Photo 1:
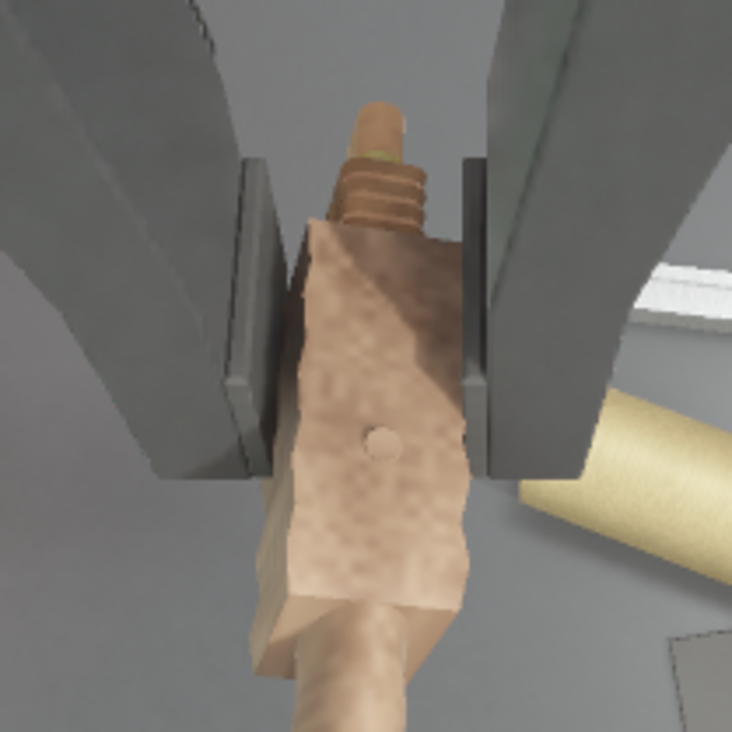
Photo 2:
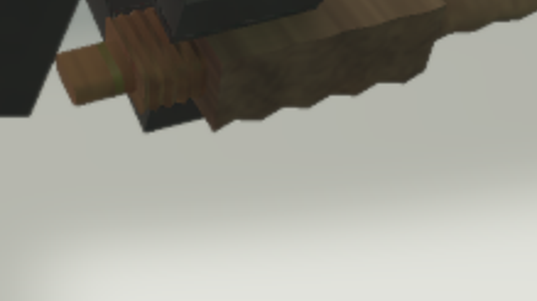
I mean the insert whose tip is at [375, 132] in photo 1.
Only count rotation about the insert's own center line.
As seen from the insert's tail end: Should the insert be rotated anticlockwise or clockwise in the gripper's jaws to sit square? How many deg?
anticlockwise, 15 deg
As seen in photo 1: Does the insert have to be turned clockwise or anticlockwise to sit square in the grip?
anticlockwise
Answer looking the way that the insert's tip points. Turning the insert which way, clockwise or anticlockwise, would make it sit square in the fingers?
anticlockwise
